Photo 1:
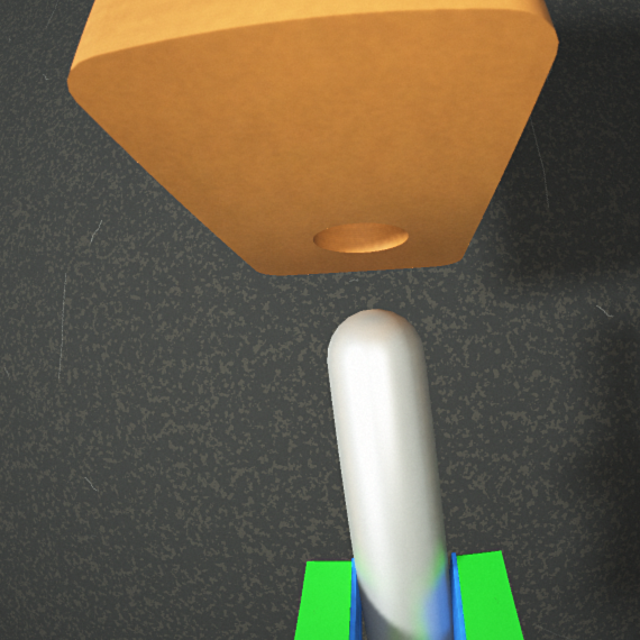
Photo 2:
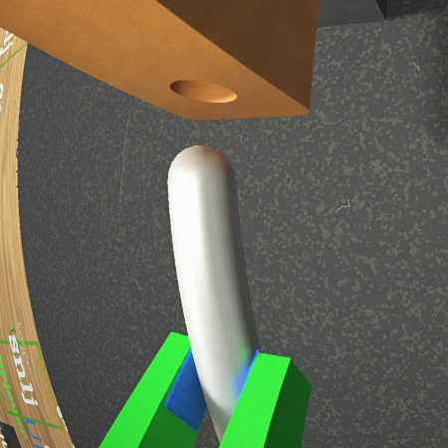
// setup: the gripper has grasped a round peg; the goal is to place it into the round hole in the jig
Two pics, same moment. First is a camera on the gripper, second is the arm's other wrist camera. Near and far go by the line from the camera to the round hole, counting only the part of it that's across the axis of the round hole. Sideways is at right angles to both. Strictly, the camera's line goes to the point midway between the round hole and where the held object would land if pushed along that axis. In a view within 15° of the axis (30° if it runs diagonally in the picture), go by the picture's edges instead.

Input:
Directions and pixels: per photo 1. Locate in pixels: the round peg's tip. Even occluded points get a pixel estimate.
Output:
(370, 310)
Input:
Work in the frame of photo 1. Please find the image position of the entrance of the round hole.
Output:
(360, 239)
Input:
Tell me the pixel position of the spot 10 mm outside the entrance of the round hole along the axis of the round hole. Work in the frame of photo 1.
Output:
(363, 304)
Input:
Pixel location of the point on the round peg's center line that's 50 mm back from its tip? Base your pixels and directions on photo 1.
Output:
(408, 613)
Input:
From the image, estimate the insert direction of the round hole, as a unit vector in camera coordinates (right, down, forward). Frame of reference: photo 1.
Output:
[-0.05, -0.95, 0.31]
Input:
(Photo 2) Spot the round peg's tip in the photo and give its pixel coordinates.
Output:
(200, 145)
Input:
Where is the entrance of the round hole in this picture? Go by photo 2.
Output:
(203, 92)
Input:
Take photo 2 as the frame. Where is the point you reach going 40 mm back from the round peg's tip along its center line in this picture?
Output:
(226, 348)
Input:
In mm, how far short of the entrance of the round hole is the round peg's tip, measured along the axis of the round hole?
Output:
10.8 mm
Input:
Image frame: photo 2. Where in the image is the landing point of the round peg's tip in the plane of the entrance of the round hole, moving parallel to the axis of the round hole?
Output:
(206, 92)
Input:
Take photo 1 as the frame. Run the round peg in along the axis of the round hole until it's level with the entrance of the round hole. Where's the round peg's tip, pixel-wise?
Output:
(366, 239)
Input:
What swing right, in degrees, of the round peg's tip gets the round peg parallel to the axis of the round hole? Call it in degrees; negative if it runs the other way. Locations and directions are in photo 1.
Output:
4
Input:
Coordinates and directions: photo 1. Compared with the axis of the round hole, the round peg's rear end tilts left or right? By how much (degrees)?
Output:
right, 4°
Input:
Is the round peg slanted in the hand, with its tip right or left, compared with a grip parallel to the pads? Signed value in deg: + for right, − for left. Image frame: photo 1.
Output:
-4
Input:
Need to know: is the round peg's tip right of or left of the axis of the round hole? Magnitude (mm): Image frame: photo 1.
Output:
right, 0.9 mm
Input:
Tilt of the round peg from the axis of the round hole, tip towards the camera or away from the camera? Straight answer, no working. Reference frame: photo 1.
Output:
towards
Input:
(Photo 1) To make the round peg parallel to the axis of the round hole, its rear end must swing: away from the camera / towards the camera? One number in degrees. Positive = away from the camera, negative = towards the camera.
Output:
-6
